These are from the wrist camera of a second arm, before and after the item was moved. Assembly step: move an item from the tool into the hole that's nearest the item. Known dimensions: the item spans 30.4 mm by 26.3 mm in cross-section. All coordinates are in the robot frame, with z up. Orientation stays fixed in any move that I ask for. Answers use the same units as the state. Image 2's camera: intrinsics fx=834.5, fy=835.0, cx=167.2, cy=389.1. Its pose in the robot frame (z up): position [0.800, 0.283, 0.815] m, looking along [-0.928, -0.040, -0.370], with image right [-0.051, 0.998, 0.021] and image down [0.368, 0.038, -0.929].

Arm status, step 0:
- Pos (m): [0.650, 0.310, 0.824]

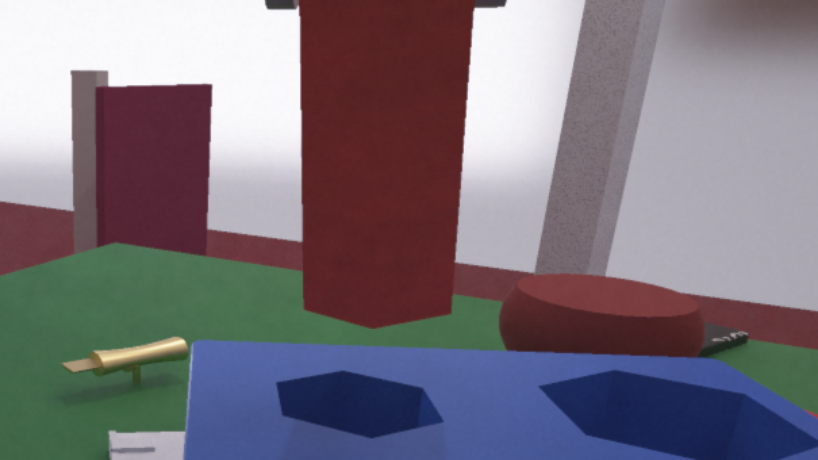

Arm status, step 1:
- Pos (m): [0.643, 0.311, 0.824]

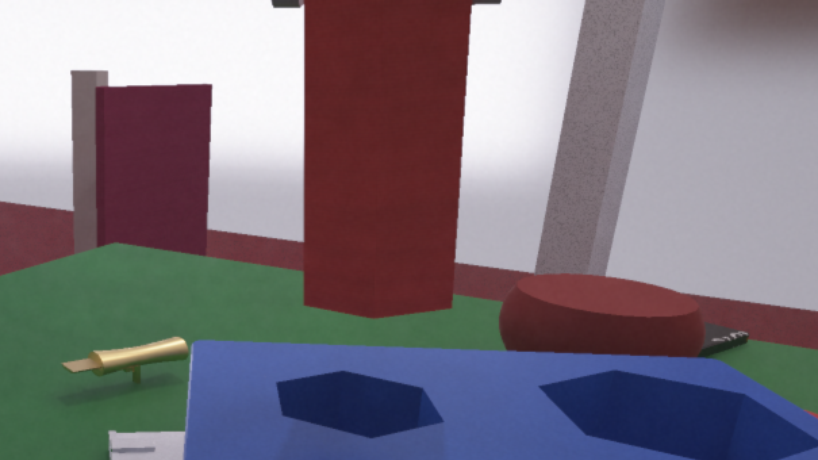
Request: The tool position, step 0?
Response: [0.650, 0.310, 0.824]
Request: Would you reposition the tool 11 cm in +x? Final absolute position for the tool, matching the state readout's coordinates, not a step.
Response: [0.753, 0.311, 0.824]
